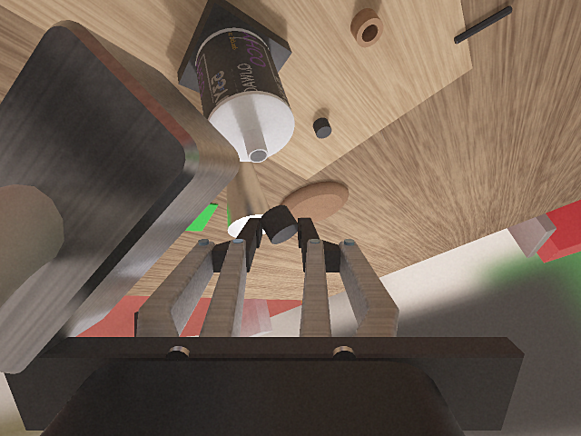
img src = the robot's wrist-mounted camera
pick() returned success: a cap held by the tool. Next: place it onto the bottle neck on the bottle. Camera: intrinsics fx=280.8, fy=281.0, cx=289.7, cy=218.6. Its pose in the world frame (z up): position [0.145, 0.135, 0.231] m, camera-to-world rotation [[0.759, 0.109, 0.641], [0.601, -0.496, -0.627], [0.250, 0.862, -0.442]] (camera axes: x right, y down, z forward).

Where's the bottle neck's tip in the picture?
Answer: [258, 156]
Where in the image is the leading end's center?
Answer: [273, 215]
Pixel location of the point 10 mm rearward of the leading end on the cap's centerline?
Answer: [281, 228]
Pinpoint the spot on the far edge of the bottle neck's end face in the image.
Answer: [260, 162]
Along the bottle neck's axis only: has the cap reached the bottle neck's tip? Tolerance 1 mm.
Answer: no
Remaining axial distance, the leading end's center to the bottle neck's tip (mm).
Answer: 46.1 mm
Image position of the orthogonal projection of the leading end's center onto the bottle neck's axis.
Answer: [274, 215]
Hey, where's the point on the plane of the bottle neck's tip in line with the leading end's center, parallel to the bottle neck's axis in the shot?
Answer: [257, 155]
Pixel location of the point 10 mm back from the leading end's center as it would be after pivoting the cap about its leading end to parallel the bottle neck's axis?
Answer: [277, 230]
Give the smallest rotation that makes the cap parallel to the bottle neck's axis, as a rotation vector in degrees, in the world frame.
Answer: [9, -13, 0]
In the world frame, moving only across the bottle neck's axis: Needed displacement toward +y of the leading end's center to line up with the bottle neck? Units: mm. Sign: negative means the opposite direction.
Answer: -0.6
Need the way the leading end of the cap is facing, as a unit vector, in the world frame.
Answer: [-0.22, -0.16, -0.96]
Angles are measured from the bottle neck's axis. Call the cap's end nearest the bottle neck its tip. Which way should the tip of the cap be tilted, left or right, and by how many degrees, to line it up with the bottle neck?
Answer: Right, 16 degrees
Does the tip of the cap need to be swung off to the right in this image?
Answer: Yes.
